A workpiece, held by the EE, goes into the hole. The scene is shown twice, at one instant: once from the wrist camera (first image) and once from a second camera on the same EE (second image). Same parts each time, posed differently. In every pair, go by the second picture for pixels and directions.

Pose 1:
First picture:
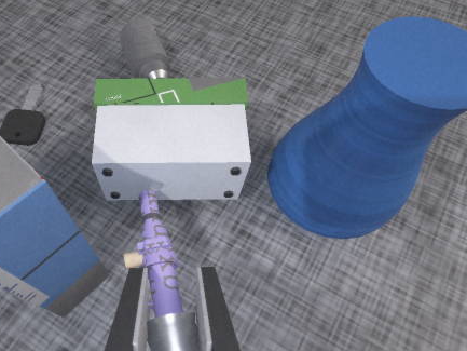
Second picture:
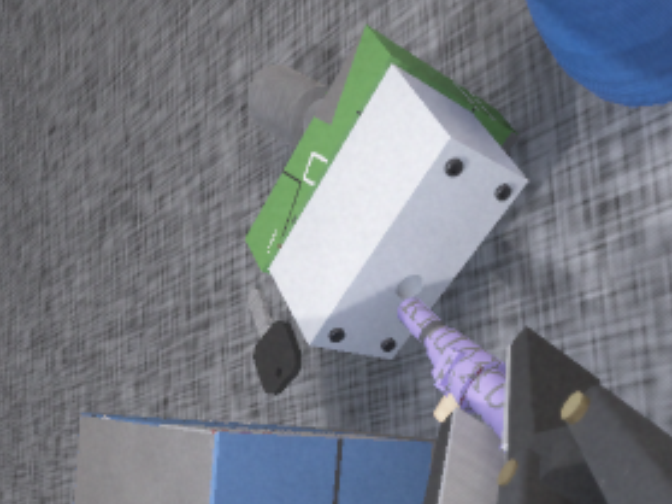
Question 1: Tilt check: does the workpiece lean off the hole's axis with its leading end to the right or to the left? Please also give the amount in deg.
8.7° left
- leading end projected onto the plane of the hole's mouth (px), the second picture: (403, 299)
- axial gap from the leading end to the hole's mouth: 4.0 mm

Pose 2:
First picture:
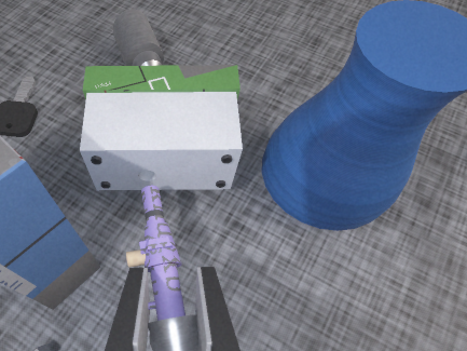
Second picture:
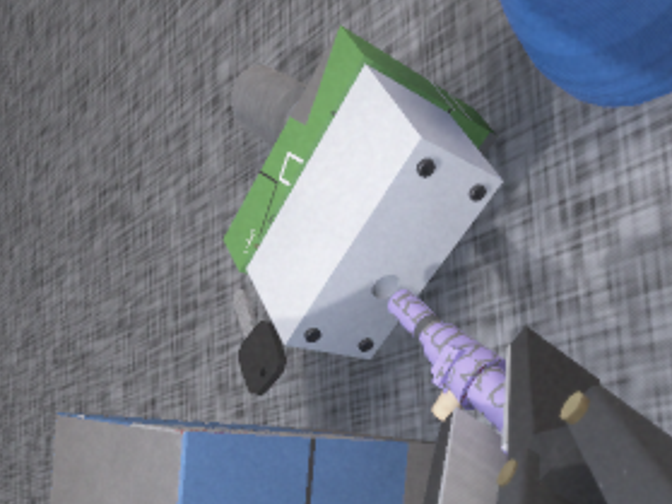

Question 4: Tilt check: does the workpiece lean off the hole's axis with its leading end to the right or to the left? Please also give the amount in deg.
11.0° left
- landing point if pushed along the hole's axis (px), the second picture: (388, 283)
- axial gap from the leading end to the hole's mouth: 7.4 mm

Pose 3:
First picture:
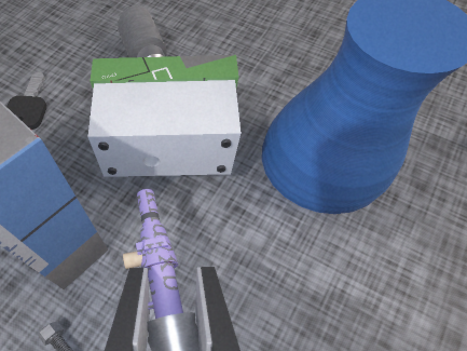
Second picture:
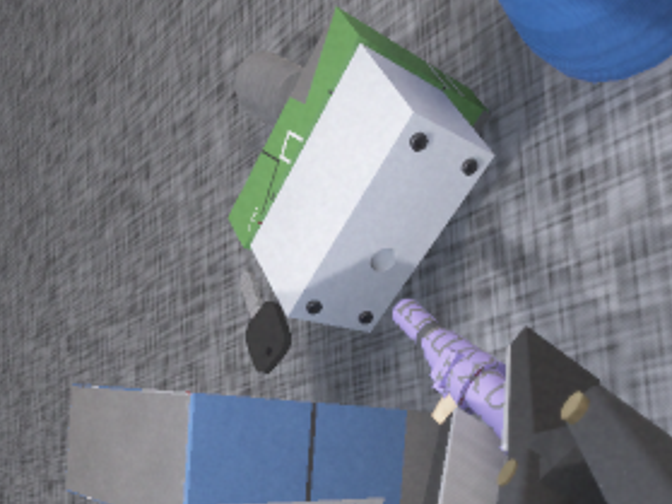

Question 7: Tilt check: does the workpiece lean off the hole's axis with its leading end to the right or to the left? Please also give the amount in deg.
10.3° left
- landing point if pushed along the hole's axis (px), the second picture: (376, 265)
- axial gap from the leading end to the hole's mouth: 18.4 mm

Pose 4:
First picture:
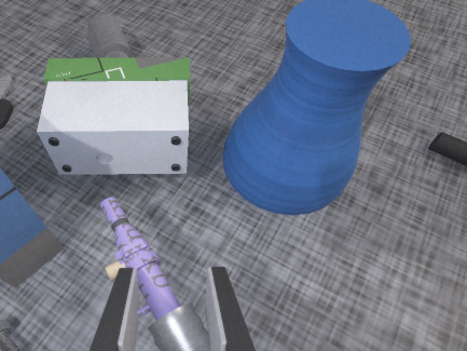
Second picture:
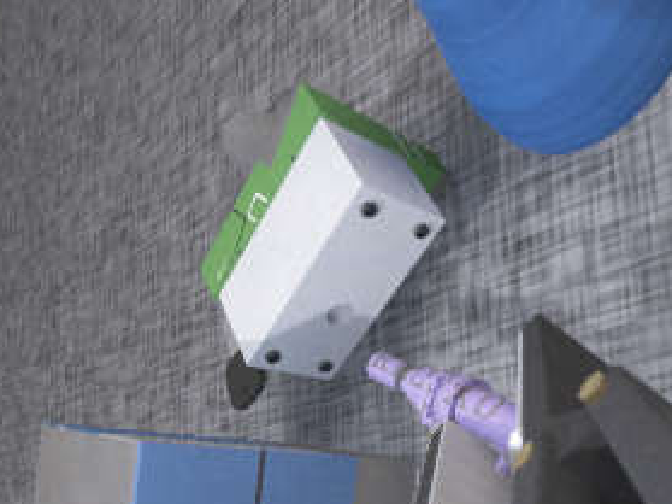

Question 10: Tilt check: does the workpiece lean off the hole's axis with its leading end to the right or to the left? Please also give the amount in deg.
25.0° left
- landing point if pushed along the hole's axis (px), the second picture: (346, 305)
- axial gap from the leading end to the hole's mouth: 24.8 mm
